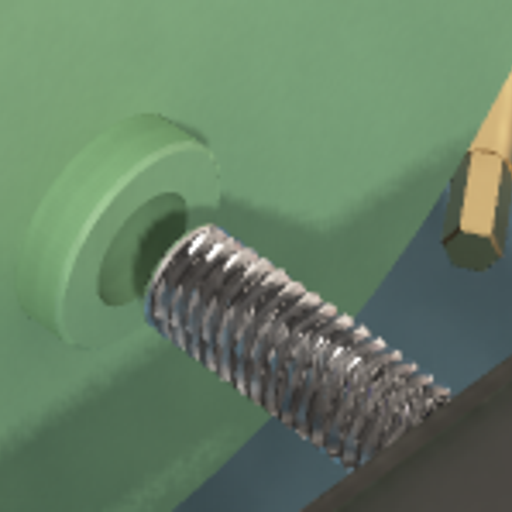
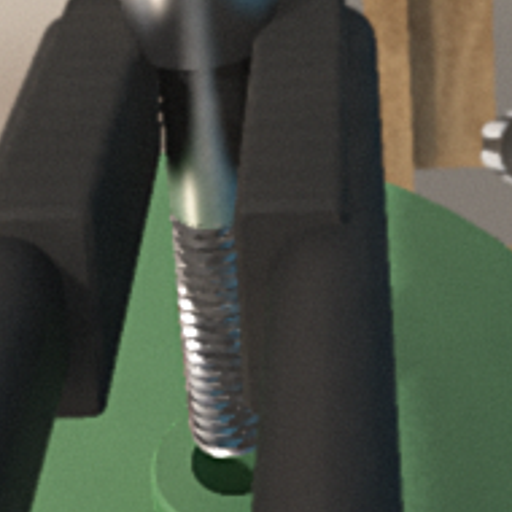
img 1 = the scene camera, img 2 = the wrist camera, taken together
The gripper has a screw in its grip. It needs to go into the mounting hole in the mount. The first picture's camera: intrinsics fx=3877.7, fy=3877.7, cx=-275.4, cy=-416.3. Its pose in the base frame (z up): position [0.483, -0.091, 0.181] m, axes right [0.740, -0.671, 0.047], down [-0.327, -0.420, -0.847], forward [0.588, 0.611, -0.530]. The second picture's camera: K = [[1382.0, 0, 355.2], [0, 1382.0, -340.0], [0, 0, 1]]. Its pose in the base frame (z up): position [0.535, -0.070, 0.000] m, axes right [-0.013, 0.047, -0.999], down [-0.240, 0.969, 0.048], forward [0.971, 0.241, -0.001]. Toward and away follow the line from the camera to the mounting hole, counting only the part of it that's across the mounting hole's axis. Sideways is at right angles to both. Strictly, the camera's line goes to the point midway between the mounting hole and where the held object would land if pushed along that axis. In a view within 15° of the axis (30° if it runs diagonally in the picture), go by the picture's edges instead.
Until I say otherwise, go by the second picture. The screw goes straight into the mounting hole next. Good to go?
Yes. It's lined up and straight, so slide it straight in.
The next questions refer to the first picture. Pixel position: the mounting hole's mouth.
(142, 249)
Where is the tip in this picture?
(181, 273)
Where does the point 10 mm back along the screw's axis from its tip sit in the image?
(300, 358)
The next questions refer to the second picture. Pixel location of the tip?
(235, 424)
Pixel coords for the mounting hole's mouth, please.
(239, 456)
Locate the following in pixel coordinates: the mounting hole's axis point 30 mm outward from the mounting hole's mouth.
(215, 154)
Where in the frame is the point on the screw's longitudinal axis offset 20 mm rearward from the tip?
(218, 225)
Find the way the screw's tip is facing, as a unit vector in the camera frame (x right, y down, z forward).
[0.05, 0.97, 0.24]
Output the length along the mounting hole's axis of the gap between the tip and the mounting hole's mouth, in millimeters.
3.2
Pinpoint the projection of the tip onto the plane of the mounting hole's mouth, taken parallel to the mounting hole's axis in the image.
(237, 455)
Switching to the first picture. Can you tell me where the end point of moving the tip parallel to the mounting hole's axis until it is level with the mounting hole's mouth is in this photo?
(143, 247)
